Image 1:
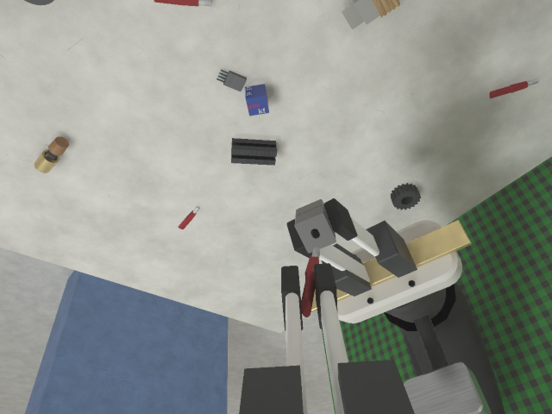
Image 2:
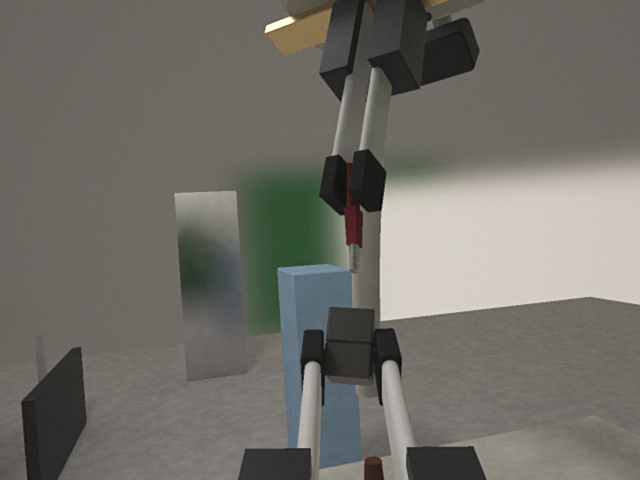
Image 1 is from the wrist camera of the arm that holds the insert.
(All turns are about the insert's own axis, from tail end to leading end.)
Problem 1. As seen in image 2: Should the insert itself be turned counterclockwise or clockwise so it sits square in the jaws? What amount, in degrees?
0°
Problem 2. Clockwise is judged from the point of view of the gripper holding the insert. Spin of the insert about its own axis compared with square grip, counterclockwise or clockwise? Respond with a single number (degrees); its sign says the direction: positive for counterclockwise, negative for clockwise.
0
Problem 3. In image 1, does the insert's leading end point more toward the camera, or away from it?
away
